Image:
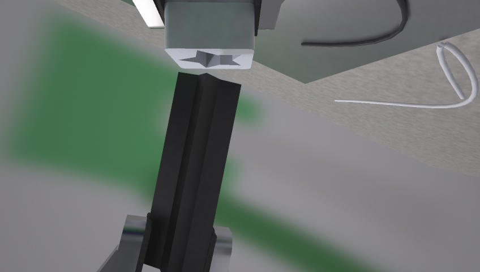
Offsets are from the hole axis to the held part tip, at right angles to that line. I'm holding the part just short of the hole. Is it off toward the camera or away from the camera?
It's off toward the camera.
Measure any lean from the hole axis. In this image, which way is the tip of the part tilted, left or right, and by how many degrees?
Right, 11.1 degrees
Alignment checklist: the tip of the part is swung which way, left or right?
right
